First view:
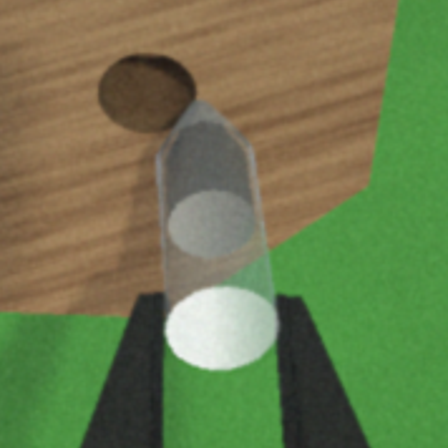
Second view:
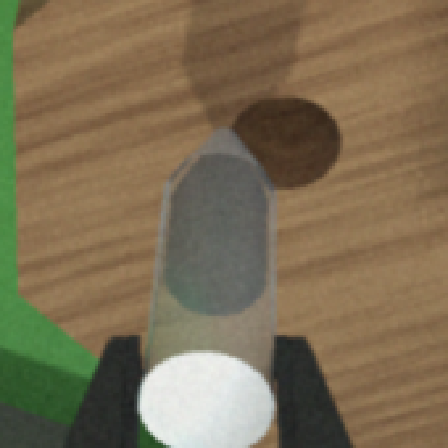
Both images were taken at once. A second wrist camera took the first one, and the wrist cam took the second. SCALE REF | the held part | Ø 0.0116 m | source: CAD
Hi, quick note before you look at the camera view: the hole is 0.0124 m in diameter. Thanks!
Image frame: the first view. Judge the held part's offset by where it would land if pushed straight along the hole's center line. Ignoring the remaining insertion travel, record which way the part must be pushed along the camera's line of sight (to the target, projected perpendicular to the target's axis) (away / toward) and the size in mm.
Toward, 1.6 mm
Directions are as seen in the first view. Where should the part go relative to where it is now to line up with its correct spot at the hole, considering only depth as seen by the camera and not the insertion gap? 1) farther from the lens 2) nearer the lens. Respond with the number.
2
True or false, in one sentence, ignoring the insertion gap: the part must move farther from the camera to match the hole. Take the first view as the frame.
False, it must not move farther from the camera.
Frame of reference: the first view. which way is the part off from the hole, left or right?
right
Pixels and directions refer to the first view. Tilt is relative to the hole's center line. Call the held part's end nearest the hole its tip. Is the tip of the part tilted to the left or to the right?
The tip is tilted to the left.
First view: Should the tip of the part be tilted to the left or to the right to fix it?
The tip should be tilted to the right.
